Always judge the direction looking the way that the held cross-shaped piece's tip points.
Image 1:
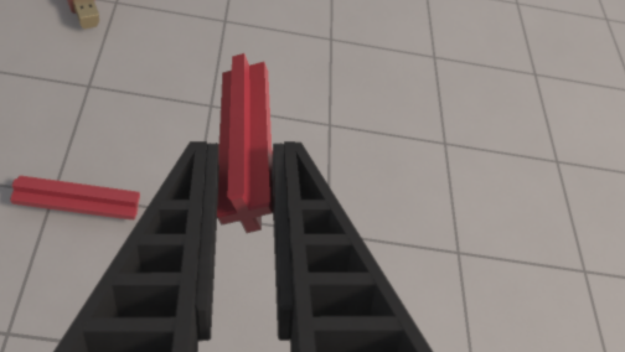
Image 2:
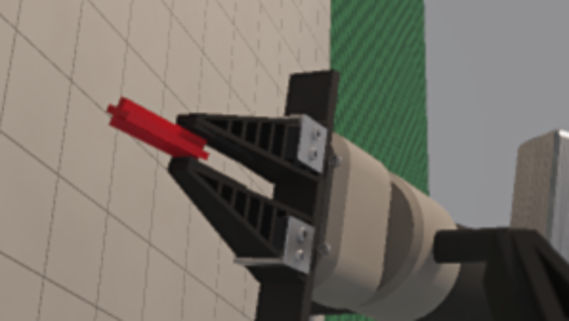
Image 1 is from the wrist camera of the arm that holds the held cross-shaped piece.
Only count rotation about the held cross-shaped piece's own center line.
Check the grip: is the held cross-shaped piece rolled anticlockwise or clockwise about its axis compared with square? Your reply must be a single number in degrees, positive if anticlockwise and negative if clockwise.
+19

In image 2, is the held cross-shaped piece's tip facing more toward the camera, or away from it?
toward
